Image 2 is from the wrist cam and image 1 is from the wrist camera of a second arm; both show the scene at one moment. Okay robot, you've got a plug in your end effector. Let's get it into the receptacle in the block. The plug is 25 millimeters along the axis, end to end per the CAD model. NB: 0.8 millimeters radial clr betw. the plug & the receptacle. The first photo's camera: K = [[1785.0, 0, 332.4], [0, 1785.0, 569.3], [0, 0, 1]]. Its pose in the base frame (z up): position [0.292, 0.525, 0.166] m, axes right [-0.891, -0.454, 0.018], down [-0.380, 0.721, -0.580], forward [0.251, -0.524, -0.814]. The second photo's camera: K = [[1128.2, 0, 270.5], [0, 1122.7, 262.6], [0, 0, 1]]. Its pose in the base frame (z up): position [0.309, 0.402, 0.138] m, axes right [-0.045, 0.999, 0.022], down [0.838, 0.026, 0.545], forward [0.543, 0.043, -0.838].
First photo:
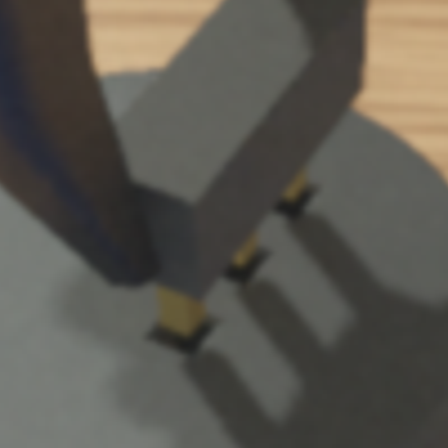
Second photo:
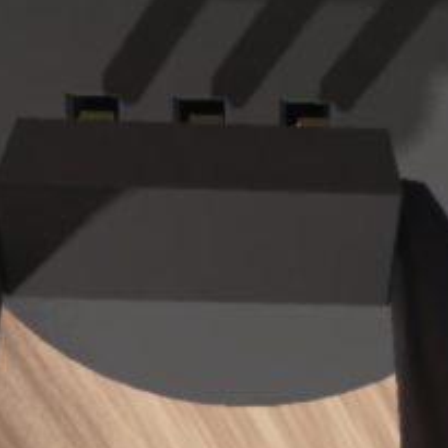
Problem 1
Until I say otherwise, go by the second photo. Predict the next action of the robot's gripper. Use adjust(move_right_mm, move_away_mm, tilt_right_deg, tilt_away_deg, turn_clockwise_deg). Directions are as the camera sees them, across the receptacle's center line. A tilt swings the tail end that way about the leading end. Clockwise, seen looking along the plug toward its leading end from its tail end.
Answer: adjust(-0.5, 0.3, 0, 0, 0)
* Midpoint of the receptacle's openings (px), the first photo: (237, 260)
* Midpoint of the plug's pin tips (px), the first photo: (236, 249)
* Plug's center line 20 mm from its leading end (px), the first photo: (231, 108)
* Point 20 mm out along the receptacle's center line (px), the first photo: (232, 122)
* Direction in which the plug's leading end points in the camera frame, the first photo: [-0.02, 0.58, 0.81]
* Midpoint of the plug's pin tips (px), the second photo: (206, 129)
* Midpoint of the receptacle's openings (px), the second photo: (202, 122)
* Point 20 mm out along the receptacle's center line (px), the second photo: (196, 211)
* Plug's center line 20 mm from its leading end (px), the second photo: (200, 221)
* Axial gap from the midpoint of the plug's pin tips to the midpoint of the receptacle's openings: 2 mm
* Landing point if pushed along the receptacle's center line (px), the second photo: (206, 120)
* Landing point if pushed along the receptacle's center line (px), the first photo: (236, 264)
